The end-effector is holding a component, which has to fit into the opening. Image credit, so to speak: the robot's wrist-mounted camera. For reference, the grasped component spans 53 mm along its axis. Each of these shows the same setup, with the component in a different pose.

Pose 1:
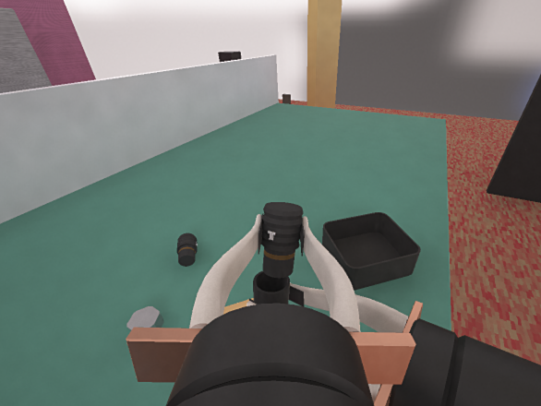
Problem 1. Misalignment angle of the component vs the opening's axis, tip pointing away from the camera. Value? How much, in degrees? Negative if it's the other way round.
-11
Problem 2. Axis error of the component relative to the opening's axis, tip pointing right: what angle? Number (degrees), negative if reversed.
-3
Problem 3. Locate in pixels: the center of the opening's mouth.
(271, 280)

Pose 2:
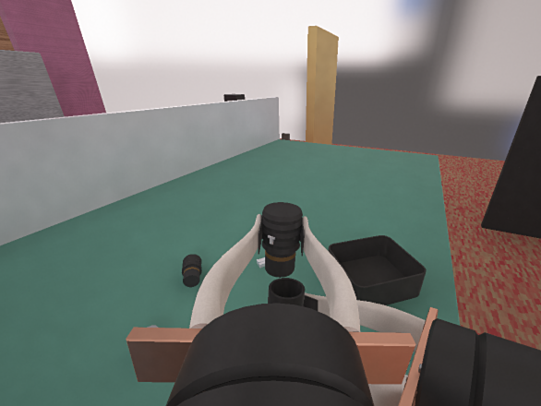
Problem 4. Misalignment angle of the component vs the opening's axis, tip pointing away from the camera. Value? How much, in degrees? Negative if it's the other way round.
6
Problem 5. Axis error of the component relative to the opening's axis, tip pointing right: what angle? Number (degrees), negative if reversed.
1
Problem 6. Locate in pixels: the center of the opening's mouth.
(286, 287)

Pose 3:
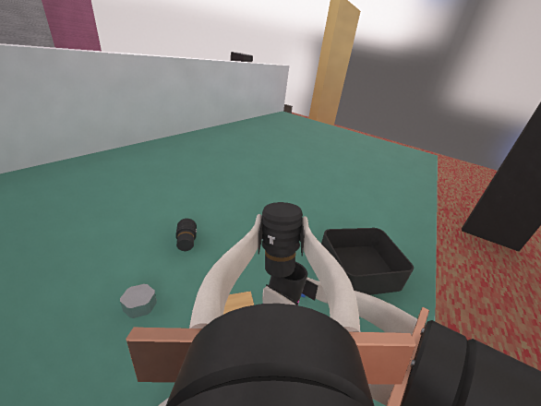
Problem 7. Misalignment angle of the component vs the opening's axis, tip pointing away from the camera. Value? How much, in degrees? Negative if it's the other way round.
1
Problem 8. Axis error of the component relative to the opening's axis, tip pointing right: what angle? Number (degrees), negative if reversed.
10
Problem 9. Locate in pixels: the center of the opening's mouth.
(290, 270)

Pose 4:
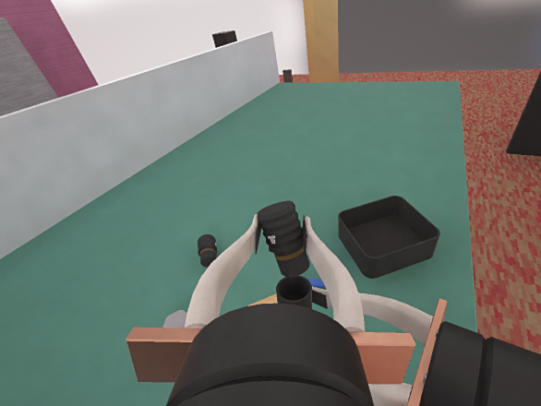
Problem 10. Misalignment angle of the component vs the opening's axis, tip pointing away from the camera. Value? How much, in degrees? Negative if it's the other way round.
-15
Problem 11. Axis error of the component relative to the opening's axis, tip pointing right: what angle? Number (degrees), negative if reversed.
14
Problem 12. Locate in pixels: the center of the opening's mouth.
(293, 287)

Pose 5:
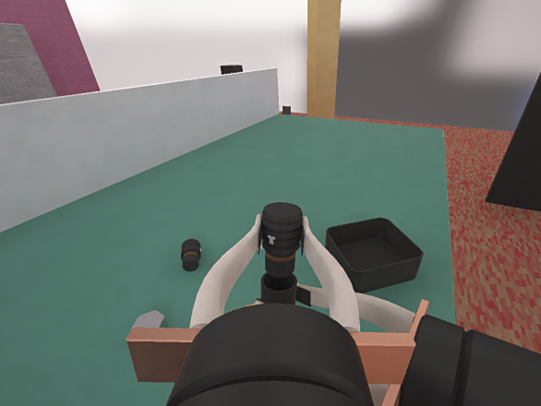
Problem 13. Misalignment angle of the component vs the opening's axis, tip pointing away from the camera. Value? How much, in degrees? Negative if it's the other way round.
0
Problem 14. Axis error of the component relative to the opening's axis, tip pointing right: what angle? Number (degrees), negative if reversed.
0
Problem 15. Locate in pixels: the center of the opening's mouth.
(279, 280)
